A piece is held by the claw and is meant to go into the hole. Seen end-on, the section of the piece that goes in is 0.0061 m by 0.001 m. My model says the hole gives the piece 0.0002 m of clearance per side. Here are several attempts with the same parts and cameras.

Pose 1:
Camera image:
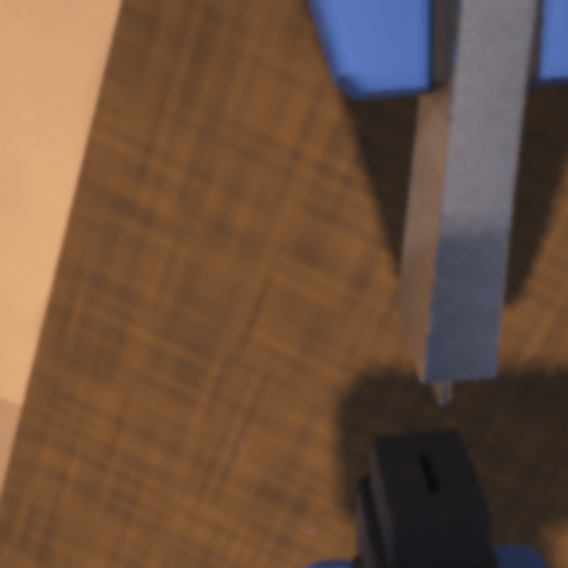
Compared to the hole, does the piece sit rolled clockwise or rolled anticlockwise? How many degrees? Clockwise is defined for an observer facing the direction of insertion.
0°

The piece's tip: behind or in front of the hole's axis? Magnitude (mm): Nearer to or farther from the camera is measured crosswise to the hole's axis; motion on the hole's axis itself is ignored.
0.0 mm

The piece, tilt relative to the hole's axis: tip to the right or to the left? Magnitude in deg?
0°

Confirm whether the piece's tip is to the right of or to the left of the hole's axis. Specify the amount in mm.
0.0 mm
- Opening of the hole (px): (429, 473)

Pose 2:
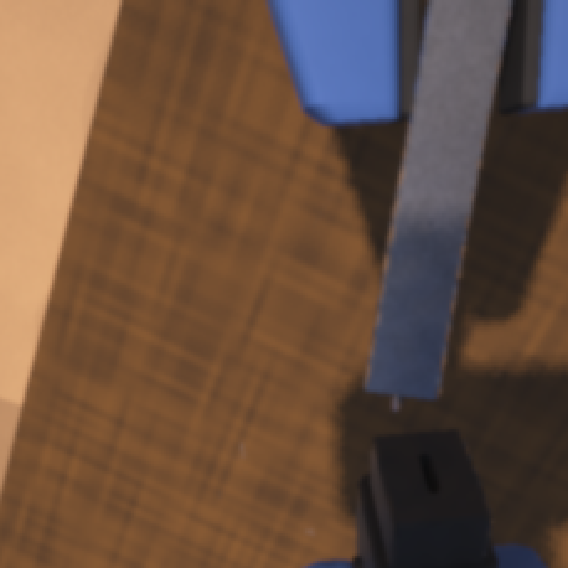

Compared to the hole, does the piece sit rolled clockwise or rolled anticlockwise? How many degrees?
Clockwise, 13°

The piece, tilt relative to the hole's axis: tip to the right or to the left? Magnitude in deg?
Left, 5°

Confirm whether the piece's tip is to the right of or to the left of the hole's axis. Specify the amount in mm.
Left, 3.8 mm
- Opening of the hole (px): (429, 473)

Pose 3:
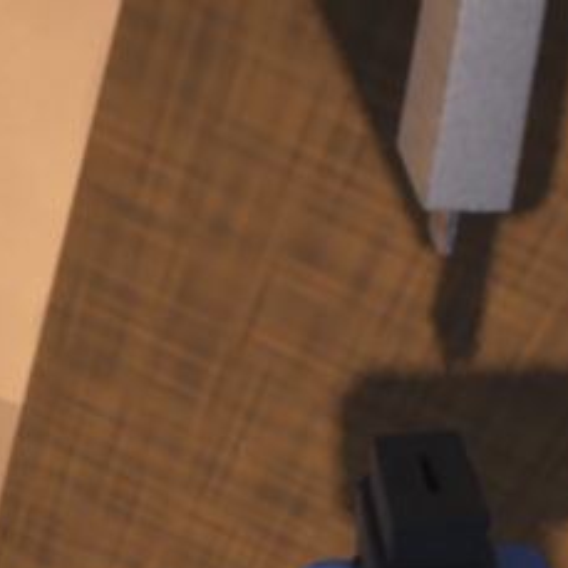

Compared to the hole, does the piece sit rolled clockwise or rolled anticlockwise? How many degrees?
Clockwise, 1°

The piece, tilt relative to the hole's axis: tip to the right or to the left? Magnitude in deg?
Left, 5°

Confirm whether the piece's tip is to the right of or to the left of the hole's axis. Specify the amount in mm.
Left, 1.2 mm
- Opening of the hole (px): (429, 473)

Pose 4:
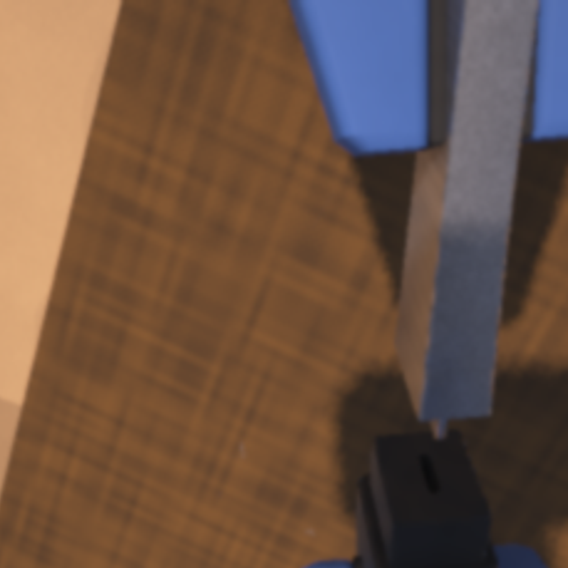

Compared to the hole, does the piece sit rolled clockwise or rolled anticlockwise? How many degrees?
0°

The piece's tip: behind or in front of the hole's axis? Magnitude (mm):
In front, 0.1 mm

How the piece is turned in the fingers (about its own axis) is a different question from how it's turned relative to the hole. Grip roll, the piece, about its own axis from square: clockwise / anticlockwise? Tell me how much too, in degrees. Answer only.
Clockwise, 1°

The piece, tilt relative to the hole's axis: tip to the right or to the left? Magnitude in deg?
0°

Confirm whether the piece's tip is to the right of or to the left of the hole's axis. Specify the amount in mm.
0.0 mm
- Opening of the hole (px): (429, 473)

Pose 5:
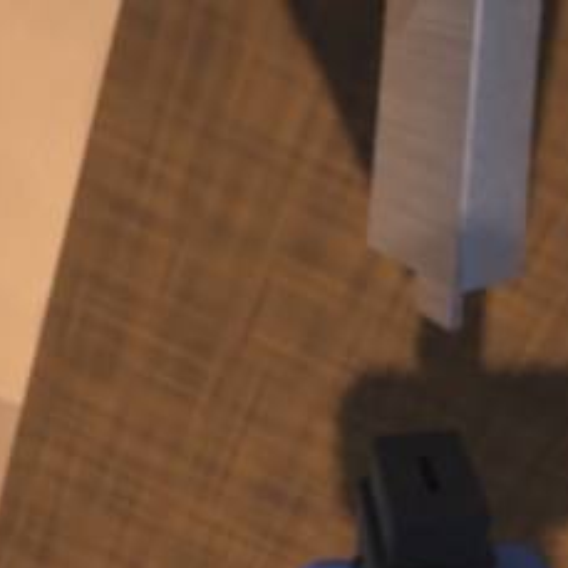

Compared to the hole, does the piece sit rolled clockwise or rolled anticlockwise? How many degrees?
Anticlockwise, 23°

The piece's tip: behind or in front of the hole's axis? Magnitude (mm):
In front, 1.6 mm

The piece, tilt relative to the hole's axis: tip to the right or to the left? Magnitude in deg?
Right, 1°

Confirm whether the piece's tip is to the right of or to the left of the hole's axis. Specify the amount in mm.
Left, 0.8 mm
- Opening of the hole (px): (429, 473)

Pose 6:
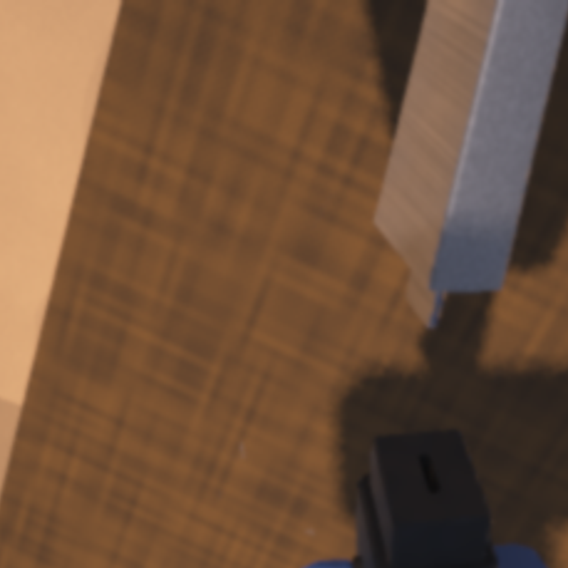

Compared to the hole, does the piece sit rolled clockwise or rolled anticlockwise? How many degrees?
Anticlockwise, 10°

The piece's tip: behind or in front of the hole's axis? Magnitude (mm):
In front, 1.0 mm

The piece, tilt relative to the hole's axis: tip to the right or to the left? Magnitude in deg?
Left, 9°

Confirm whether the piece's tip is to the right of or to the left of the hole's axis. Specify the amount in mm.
Left, 2.2 mm
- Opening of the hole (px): (429, 473)
